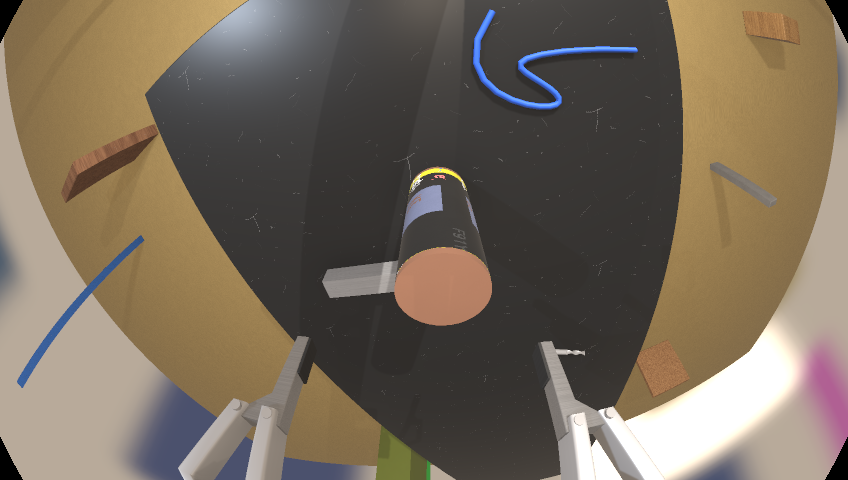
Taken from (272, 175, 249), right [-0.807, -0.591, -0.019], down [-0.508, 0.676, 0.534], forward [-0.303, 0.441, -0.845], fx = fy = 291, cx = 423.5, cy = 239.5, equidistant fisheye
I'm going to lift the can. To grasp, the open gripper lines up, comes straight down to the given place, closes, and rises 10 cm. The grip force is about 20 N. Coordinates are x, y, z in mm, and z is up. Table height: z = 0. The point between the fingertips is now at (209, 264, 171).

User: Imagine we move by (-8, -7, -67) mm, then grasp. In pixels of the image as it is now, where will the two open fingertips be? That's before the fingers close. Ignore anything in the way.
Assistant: (360, 260) and (523, 263)

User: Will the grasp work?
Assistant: Yes.
